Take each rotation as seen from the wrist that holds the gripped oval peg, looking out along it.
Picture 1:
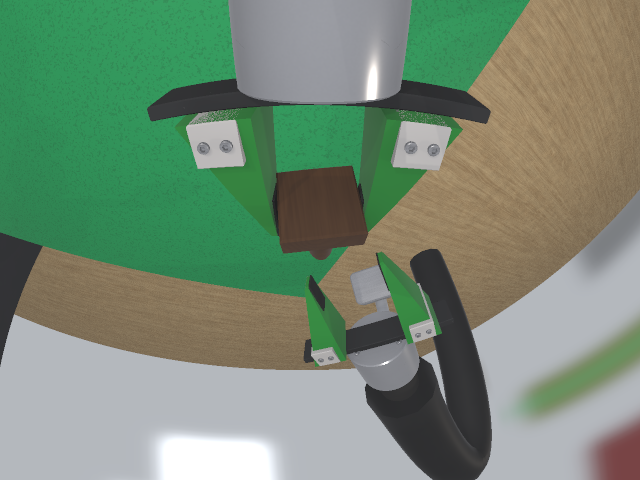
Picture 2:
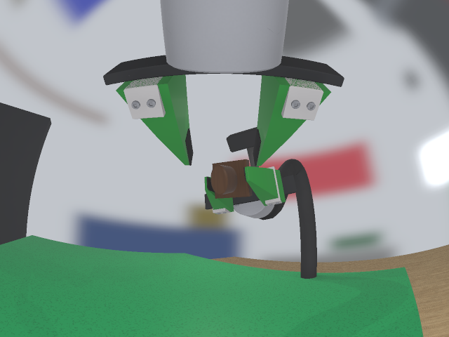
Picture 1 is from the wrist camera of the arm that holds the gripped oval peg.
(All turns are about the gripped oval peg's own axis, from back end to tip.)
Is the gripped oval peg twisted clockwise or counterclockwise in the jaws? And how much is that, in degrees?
Counterclockwise, 7.1°

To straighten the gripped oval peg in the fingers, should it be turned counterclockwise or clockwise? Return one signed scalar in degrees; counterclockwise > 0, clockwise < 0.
-7.1
